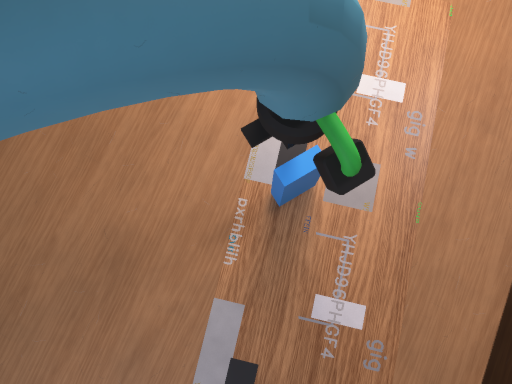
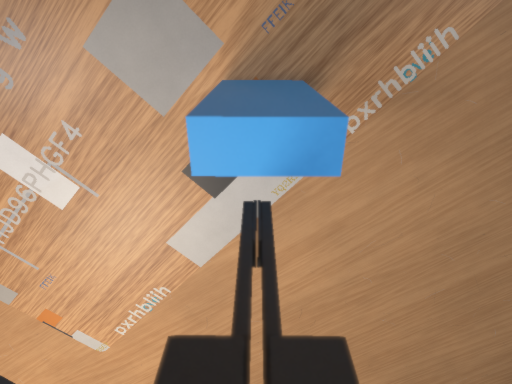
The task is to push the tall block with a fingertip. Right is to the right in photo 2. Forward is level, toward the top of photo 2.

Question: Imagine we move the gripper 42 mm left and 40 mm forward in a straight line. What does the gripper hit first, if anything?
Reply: The tall block
